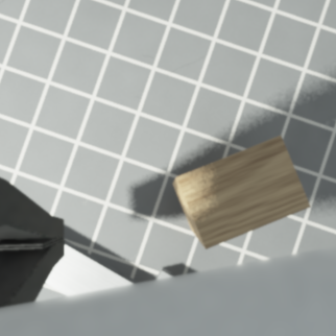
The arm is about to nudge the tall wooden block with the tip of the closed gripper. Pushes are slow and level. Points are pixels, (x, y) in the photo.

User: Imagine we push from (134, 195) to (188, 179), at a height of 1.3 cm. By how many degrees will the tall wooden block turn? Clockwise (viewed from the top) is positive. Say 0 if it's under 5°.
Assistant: 17
